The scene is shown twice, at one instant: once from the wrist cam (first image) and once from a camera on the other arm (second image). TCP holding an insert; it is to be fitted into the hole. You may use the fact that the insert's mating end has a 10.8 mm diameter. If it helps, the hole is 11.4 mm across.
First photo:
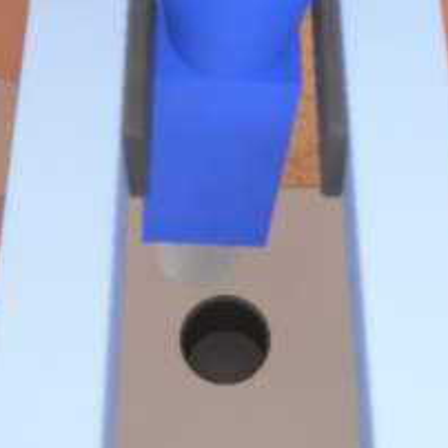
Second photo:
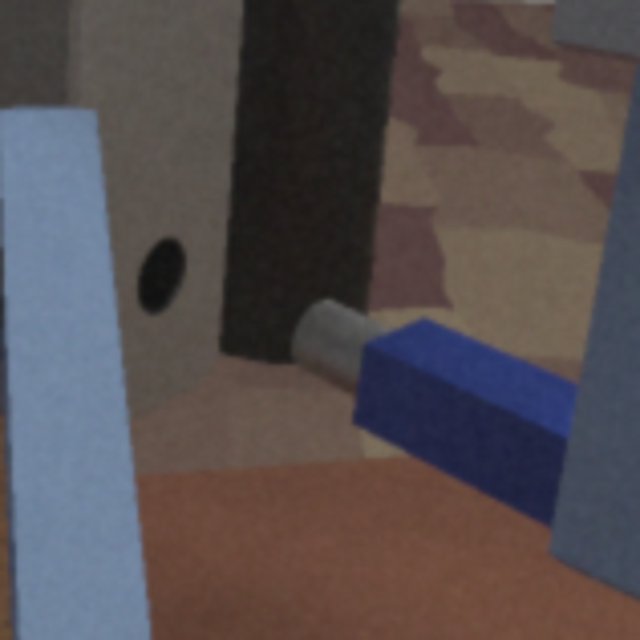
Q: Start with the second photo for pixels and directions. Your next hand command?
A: Tilt the insert's back end 5° up in the image and 4° farther from the camera, pivoting on its tip. Move the insert 0.39 cm closer to the camera. Then push it straight in.
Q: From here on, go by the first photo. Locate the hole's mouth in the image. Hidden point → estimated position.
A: x=225, y=338
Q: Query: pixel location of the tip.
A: x=196, y=246
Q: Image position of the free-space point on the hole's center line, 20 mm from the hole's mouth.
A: x=223, y=279
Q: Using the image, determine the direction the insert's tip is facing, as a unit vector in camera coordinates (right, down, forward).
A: [-0.07, 0.67, 0.74]
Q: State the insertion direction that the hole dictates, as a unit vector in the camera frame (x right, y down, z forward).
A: [0.03, 0.63, 0.78]
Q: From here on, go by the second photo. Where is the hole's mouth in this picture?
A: x=162, y=276
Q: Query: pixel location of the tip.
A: x=314, y=334
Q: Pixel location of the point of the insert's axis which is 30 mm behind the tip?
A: x=512, y=429
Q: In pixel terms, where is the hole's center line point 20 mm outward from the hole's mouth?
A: x=275, y=316
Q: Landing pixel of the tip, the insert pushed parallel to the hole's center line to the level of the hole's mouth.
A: x=173, y=283
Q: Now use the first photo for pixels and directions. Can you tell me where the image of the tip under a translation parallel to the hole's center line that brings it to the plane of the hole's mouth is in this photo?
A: x=201, y=323
